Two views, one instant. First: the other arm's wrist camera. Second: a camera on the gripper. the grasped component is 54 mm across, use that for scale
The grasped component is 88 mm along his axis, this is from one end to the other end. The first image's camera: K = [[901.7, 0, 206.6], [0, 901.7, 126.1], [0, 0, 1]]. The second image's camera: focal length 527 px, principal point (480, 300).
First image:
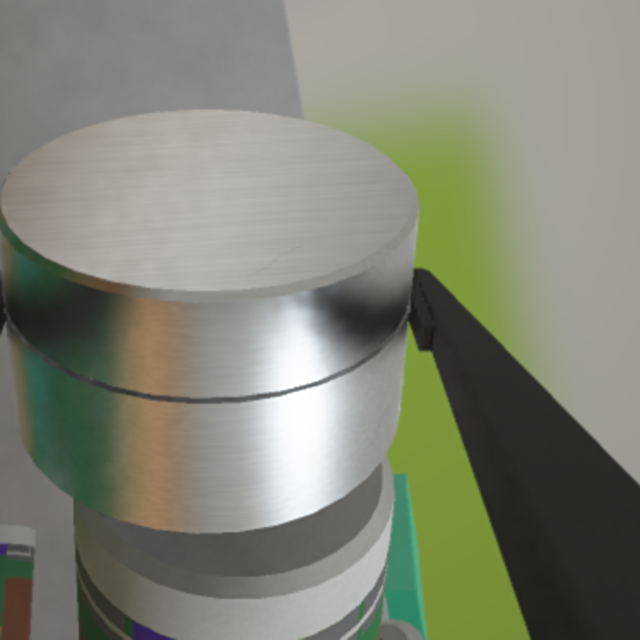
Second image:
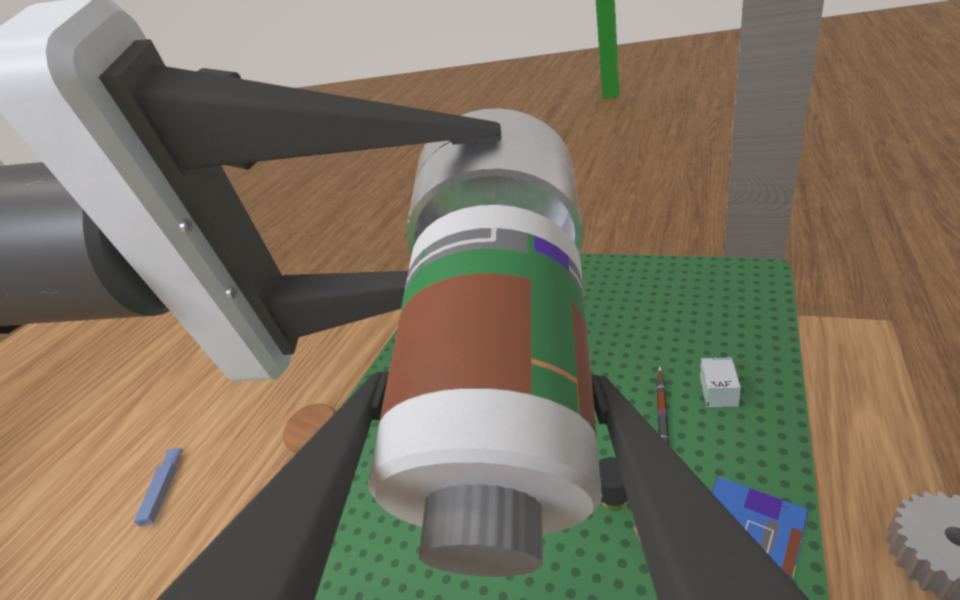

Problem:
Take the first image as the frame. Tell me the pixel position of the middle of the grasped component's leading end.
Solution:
(233, 457)

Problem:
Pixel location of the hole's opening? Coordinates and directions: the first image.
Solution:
(207, 383)

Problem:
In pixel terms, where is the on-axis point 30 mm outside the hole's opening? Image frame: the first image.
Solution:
(207, 525)

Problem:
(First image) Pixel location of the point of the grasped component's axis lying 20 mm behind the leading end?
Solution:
(230, 549)

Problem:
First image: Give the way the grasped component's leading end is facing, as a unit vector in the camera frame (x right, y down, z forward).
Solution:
[0.02, -0.94, -0.34]

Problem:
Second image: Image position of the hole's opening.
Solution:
(494, 242)

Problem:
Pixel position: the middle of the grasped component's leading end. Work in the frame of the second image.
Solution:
(495, 265)

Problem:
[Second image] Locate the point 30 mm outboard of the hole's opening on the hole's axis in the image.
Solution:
(493, 308)

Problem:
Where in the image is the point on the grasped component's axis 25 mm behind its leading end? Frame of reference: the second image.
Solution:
(492, 327)

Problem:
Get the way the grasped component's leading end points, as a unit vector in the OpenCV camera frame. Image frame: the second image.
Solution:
[0.06, -0.77, 0.64]

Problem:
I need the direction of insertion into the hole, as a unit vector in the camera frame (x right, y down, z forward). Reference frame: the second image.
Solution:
[0.02, -0.76, 0.65]

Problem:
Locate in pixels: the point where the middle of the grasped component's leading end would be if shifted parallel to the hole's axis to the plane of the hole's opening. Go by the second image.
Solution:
(495, 232)

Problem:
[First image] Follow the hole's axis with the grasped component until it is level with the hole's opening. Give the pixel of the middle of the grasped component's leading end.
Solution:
(233, 380)

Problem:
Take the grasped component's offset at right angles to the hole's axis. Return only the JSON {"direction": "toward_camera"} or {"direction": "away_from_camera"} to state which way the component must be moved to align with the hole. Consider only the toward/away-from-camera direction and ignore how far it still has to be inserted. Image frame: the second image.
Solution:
{"direction": "away_from_camera"}

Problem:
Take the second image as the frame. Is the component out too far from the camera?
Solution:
No

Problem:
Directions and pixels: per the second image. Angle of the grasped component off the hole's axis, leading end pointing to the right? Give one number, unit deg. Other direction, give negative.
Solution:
2

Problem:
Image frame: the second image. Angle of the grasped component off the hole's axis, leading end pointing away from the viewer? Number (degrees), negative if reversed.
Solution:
-1

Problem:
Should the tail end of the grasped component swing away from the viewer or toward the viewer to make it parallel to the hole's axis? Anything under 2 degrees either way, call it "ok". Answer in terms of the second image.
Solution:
ok
